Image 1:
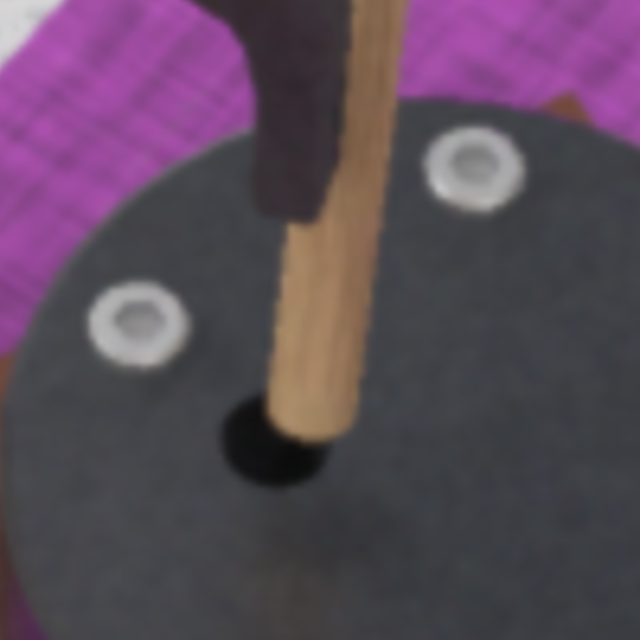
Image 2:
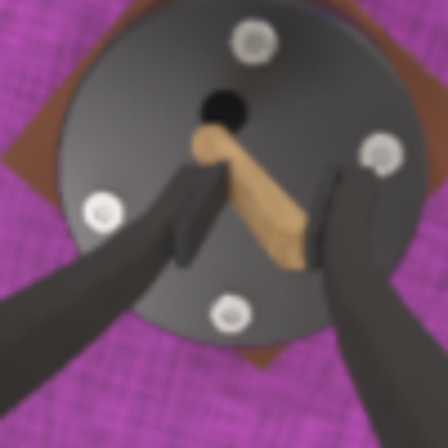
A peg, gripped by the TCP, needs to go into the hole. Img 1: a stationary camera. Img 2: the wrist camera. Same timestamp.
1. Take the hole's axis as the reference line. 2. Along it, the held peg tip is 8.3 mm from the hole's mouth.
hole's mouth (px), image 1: x=275, y=440
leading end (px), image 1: x=311, y=407
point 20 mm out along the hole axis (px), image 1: x=291, y=283
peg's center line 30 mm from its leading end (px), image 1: x=353, y=75
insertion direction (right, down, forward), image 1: [-0.01, 0.57, 0.82]
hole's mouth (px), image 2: x=224, y=113
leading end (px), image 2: x=211, y=144
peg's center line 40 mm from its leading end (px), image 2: x=278, y=224
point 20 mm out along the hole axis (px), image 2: x=218, y=149
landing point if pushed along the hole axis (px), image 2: x=213, y=129
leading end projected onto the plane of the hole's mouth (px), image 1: x=304, y=471

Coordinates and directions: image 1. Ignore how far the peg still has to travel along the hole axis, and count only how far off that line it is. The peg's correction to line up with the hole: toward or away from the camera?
Away

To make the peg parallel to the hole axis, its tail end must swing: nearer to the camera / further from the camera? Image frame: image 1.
nearer

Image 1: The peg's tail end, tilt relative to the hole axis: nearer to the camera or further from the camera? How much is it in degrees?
further, 14°

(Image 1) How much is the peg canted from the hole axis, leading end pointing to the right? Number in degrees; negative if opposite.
-1

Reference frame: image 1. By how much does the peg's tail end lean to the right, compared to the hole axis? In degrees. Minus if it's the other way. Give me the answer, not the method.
1

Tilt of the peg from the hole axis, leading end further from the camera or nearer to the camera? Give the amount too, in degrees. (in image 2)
further, 5°

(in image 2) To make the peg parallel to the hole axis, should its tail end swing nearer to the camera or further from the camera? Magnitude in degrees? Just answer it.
further, 5°
